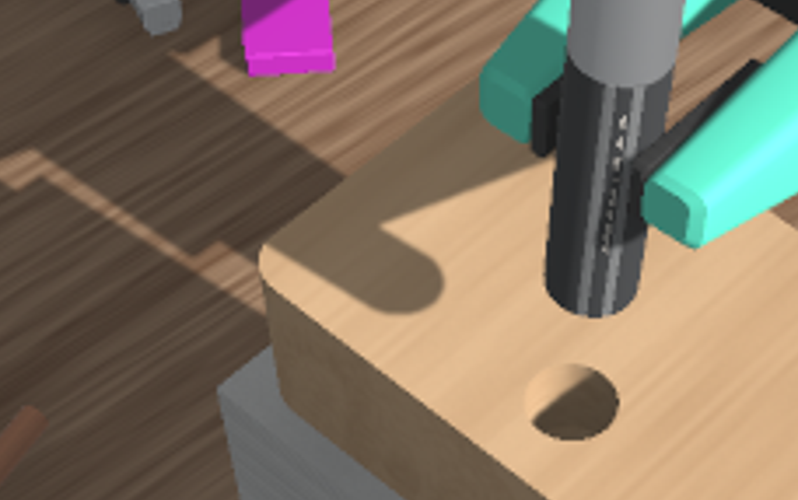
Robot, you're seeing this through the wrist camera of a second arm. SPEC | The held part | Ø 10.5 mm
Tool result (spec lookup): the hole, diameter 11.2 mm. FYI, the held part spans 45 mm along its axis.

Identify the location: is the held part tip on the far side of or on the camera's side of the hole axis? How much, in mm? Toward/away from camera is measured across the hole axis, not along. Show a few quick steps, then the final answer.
Bottom at [590, 282], hole at [571, 402]
Gap along the axis ≈ 18.3 mm
Pushed straight in, it lands at [585, 388]
Its miss has a component of 14.3 px away from the camera
Scale that way ≈ 6.86 px/mm
Offset = 14.3 / 6.86 = 2.1 mm
=> far side, 2.1 mm
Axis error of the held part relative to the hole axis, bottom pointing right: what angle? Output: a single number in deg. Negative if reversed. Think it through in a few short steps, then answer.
Bottom at [590, 282]
30 mm back along its center line: [619, 68]
If it were straight, that would be at [602, 66]
The difference has a component of 16.8 px right
At about 10.48 px/mm, that's 16.8 / 10.48 = 1.6 mm
Its top leans asin(1.6 / 30) = 3° that way, so its bottom points left
=> -3
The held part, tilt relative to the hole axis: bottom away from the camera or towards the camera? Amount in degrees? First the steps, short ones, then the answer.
Bottom at [590, 282]
30 mm back along its center line: [619, 68]
If it were straight, that would be at [602, 66]
The difference has a component of 0.5 px towards the camera
At about 7.71 px/mm, that's 0.5 / 7.71 = 0.1 mm
Its top leans asin(0.1 / 30) = 0° that way
=> 0 degrees
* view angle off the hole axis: 38 degrees
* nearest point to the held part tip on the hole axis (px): [575, 296]
